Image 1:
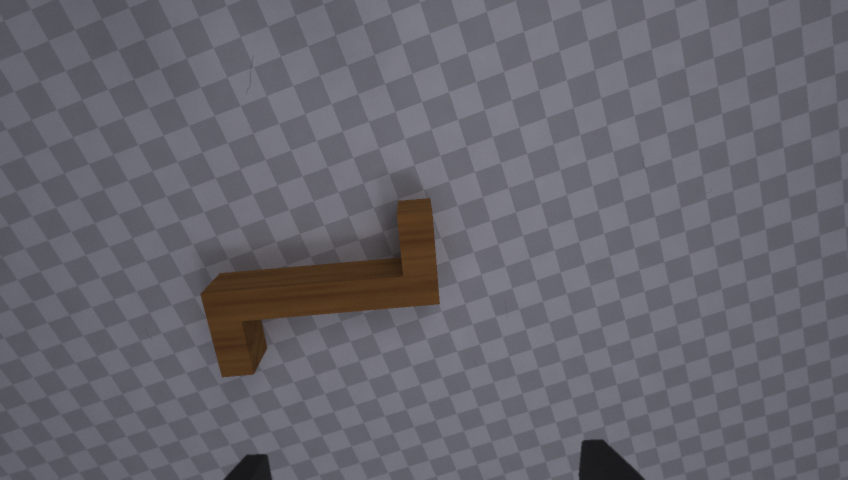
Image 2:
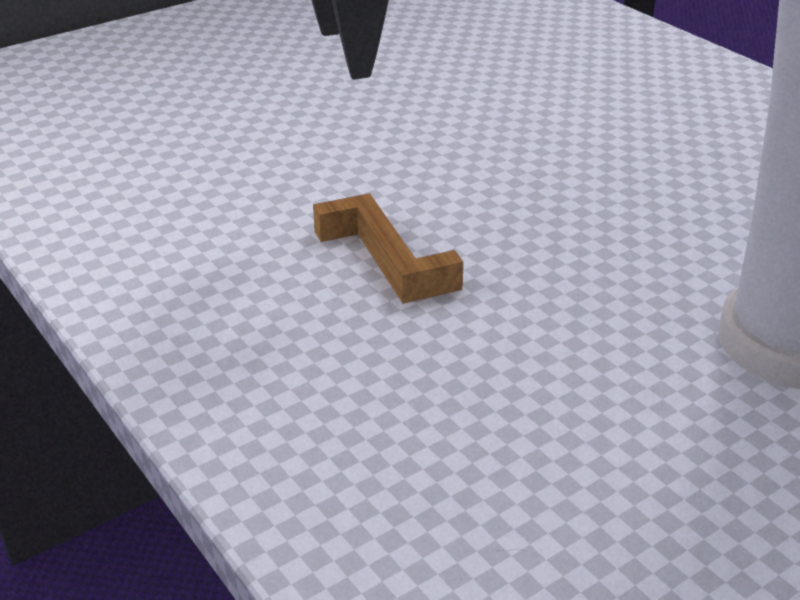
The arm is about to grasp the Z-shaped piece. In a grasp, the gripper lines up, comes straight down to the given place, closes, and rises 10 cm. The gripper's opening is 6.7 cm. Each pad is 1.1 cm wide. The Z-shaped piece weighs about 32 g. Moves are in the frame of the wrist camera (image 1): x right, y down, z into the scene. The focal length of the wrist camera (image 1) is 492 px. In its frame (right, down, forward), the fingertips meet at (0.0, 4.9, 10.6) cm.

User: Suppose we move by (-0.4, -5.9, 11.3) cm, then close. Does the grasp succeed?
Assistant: Yes.

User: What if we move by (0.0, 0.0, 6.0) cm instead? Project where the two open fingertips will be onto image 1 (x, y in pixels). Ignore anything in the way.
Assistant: (326, 388) and (523, 379)

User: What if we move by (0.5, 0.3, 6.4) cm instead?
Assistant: (344, 393) and (537, 385)
